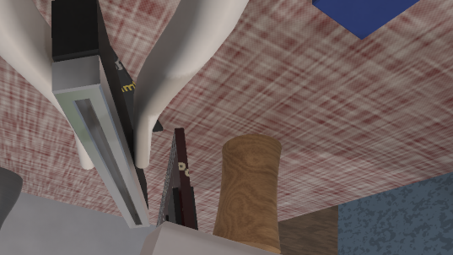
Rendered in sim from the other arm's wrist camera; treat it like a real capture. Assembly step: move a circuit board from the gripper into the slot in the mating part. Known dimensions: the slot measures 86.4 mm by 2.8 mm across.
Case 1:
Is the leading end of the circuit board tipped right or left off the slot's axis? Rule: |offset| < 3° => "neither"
neither
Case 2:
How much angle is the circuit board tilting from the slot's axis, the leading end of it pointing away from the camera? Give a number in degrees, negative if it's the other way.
0.0
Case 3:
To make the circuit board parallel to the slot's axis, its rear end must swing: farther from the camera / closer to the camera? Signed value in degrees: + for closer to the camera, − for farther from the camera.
0.0
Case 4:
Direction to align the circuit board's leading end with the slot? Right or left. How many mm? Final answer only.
Left, 12.0 mm
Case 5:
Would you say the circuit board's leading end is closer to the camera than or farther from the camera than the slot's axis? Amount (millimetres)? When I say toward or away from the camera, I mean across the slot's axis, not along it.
Closer, 6.5 mm
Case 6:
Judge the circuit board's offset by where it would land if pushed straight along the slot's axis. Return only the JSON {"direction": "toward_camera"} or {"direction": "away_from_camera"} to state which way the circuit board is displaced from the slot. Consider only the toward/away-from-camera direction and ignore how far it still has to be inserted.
{"direction": "toward_camera"}
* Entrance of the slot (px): (121, 187)
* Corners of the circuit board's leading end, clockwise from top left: (173, 134), (182, 133), (156, 244), (152, 244)
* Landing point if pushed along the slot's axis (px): (158, 176)
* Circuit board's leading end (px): (161, 211)
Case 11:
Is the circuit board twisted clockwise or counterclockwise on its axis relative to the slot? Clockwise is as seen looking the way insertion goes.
Clockwise
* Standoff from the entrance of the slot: 11.6 mm
